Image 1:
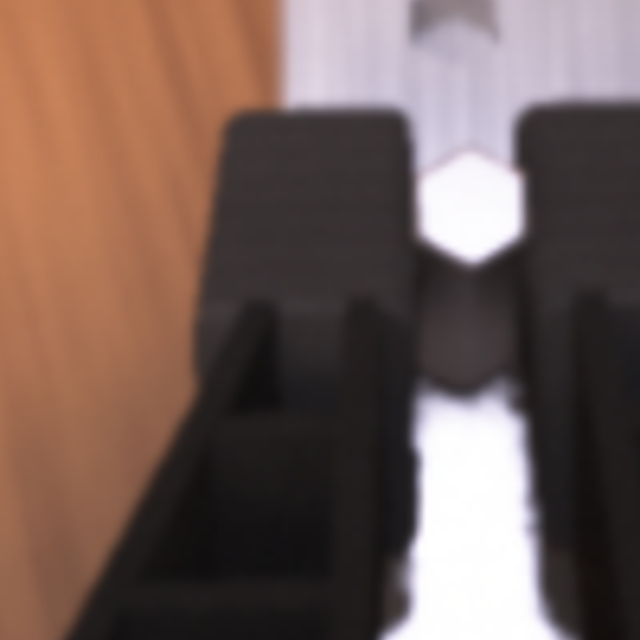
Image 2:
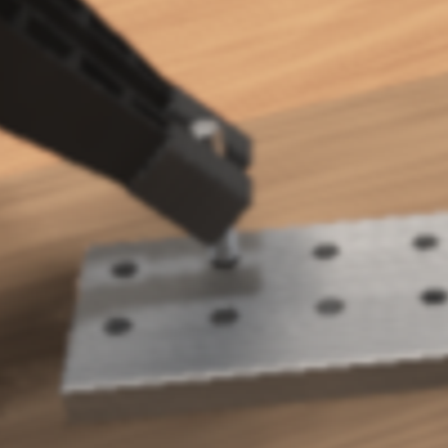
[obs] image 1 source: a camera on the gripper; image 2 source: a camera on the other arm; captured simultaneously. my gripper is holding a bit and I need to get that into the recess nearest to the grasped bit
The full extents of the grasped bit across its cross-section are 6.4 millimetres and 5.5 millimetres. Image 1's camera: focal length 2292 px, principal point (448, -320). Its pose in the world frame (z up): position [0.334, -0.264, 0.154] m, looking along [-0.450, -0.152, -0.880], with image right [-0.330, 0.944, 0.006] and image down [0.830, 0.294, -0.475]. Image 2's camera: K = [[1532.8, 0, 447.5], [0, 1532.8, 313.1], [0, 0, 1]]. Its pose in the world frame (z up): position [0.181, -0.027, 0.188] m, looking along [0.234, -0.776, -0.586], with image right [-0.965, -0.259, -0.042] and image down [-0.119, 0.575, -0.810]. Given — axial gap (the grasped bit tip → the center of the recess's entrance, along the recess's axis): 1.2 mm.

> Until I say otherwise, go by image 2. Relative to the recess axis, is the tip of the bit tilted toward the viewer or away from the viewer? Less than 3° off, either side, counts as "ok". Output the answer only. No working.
ok

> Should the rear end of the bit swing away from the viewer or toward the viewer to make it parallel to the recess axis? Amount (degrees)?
0°

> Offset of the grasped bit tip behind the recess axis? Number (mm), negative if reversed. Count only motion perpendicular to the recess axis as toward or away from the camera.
0.1

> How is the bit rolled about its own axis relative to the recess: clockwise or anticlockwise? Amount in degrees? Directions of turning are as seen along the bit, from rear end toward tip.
0°
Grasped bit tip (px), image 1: (462, 340)
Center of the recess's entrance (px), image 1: (463, 343)
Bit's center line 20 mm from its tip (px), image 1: (468, 259)
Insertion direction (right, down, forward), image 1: [-0.01, 0.48, 0.88]
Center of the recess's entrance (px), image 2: (225, 260)
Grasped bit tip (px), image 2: (224, 255)
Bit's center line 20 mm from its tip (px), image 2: (211, 174)
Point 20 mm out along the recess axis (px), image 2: (213, 179)
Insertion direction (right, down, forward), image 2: [0.04, 0.81, 0.59]
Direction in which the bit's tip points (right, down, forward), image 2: [0.04, 0.81, 0.59]
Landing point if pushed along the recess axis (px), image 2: (225, 260)
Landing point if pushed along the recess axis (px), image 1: (462, 345)
